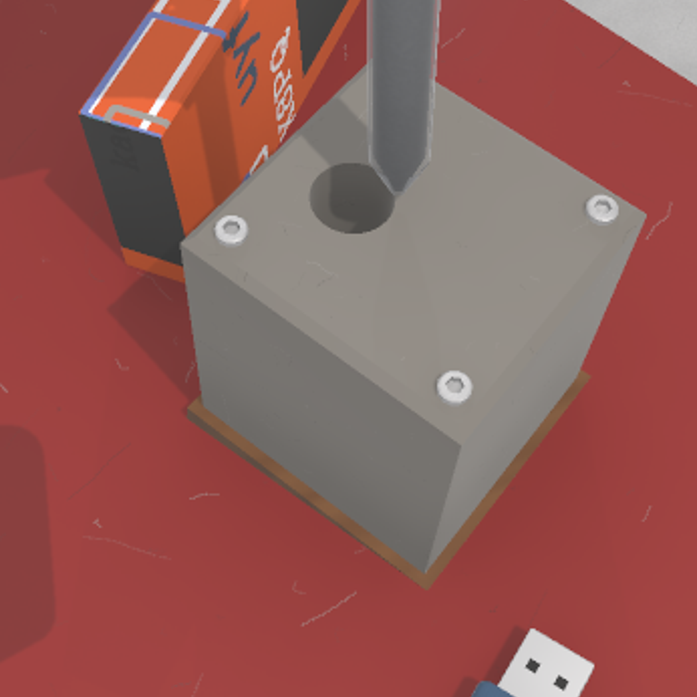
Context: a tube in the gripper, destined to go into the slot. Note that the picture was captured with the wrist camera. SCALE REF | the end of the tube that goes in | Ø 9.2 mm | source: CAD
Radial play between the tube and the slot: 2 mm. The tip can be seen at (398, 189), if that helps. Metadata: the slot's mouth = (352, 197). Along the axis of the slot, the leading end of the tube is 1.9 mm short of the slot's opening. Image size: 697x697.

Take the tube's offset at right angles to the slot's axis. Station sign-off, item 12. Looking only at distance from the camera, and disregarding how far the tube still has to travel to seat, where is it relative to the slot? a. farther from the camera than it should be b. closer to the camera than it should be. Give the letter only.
a
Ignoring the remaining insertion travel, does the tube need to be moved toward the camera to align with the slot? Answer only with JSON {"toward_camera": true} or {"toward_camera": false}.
{"toward_camera": true}
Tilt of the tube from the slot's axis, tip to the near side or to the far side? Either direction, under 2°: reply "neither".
Near side
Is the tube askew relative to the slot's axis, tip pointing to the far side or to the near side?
Near side
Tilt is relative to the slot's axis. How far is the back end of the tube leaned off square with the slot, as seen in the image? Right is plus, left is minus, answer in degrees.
-3°
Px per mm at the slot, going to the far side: 5.4
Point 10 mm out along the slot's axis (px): (355, 158)
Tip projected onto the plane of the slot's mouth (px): (397, 196)
